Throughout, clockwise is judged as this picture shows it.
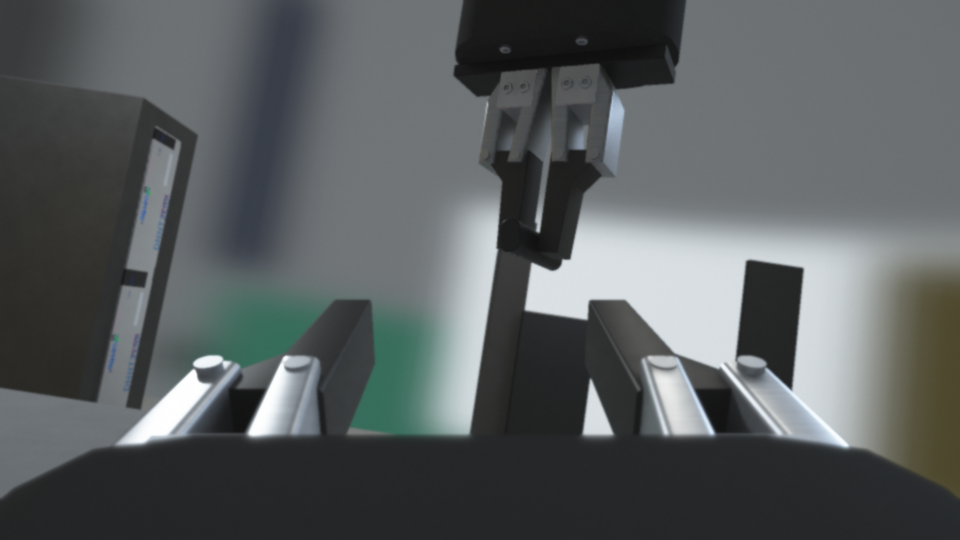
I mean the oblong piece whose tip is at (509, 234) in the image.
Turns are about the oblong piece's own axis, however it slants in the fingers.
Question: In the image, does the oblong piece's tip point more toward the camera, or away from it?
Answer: toward

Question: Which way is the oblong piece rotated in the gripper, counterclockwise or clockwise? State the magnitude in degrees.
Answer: counterclockwise, 9°
